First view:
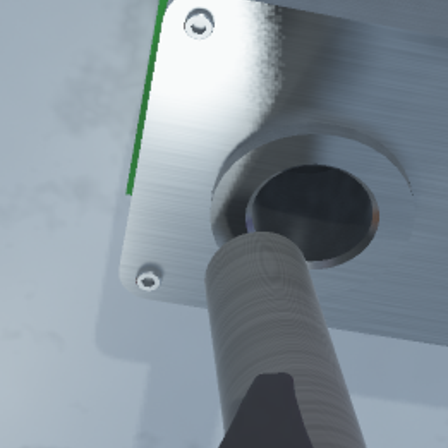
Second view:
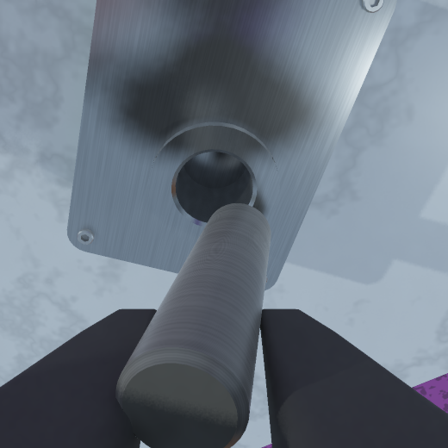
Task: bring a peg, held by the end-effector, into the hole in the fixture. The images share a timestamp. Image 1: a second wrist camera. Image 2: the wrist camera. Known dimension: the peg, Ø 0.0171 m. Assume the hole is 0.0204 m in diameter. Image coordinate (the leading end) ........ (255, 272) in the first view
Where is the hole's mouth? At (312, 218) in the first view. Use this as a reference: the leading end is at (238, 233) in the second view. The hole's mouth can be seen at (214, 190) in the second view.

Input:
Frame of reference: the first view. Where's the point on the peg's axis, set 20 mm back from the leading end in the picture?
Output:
(273, 354)
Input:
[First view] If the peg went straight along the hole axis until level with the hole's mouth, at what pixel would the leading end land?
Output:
(256, 251)
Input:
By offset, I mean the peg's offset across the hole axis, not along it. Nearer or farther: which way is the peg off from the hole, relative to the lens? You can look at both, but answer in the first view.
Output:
Farther
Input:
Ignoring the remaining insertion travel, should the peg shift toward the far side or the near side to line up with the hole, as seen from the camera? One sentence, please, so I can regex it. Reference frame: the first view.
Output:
It should shift toward the near side.
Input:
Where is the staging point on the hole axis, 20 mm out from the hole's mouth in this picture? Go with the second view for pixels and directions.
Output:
(213, 227)
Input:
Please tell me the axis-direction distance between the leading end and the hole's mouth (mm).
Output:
4.9 mm
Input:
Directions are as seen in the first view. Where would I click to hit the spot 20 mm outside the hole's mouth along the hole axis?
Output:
(316, 310)
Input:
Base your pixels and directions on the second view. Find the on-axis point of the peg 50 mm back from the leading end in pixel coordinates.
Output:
(204, 335)
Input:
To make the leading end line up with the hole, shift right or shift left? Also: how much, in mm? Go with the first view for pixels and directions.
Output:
right, 9.5 mm
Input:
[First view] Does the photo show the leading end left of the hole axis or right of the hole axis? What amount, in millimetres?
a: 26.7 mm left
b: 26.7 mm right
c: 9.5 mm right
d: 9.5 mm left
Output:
d
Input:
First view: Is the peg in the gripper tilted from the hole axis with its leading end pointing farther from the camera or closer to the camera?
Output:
farther
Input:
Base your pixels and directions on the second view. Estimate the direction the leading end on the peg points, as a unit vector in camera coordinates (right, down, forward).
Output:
[0.15, -0.35, 0.93]
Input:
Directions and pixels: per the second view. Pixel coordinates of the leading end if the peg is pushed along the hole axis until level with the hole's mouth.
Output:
(238, 224)
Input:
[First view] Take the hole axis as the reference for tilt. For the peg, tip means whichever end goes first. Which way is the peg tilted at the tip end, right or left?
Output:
Left
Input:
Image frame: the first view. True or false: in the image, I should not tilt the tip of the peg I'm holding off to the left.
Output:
True
